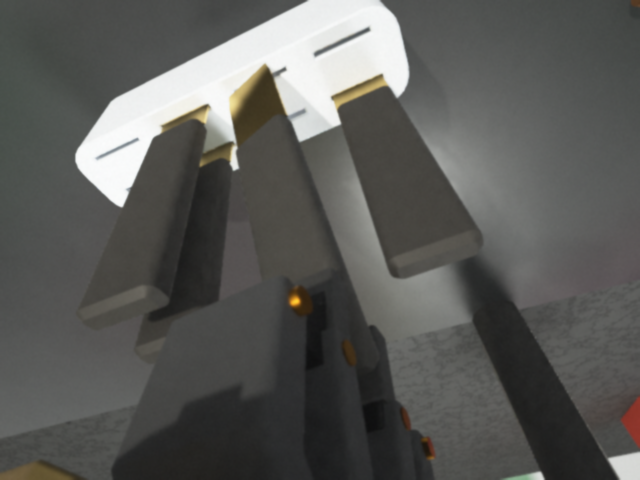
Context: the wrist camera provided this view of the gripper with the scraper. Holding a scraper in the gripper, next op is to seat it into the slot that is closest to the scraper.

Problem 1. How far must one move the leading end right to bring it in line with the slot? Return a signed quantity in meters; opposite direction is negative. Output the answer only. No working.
0.006

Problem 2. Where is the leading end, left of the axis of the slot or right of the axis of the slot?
left

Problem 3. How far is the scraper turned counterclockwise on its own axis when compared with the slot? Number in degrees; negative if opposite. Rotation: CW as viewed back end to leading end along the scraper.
15.9

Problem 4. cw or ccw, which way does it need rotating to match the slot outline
cw

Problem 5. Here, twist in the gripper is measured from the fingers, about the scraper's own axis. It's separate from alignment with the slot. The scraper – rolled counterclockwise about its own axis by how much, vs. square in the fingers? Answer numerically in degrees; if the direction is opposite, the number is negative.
9.7

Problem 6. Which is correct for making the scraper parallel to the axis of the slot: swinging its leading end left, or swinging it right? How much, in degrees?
right, 10.4°

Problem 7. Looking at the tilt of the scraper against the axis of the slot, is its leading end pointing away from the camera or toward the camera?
toward

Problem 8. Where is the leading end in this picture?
(246, 80)

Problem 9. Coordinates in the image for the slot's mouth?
(260, 82)

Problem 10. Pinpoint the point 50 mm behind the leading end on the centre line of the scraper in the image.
(269, 157)

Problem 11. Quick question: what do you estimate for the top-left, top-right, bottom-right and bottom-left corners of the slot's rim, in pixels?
(233, 91), (285, 67), (287, 72), (236, 96)

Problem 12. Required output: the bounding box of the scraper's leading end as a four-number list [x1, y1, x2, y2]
[229, 62, 265, 97]

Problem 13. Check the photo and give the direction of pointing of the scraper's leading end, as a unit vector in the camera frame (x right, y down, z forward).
[-0.26, -0.77, 0.58]

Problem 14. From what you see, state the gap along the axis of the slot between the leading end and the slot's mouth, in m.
0.001 m

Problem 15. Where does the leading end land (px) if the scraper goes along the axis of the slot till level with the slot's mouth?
(247, 79)

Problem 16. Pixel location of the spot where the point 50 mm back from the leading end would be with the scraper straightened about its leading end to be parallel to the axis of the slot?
(242, 139)
